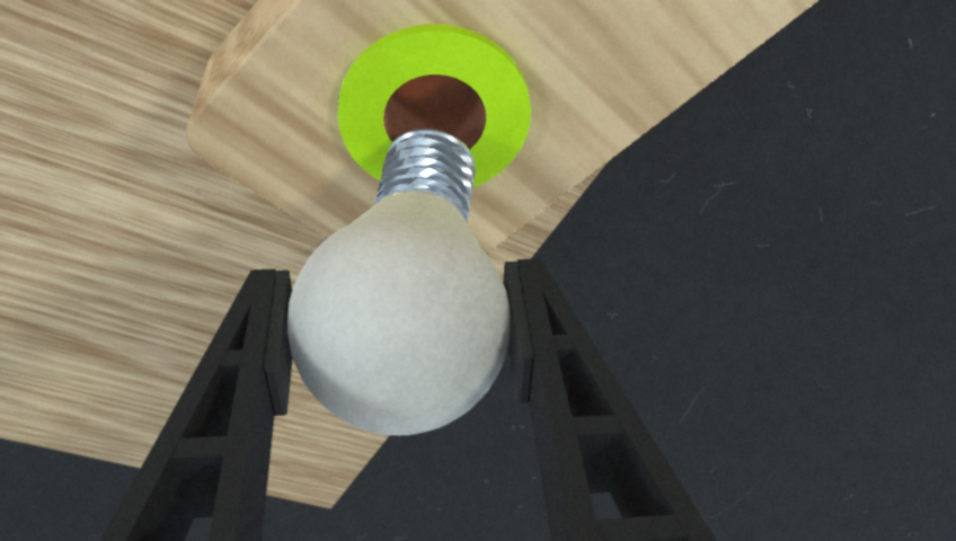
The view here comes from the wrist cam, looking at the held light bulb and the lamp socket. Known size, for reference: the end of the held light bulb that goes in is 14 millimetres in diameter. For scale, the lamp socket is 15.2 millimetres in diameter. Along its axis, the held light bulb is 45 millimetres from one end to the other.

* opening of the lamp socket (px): (435, 119)
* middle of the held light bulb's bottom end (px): (431, 162)
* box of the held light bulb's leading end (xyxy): [387, 127, 474, 194]
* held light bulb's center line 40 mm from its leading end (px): (388, 382)
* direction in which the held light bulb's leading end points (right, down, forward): [0.10, -0.75, 0.65]
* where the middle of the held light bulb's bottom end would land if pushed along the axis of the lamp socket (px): (431, 157)
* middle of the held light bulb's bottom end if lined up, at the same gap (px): (435, 124)
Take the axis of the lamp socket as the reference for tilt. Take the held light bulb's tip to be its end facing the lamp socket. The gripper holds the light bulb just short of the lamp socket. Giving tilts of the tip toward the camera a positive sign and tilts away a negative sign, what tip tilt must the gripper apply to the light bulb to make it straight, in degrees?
-5°
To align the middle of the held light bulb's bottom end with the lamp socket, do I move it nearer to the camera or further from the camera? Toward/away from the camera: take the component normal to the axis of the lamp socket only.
nearer
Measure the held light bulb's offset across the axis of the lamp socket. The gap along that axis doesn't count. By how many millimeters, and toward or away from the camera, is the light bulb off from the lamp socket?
6.7 mm away from the camera.
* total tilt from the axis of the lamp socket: 10°
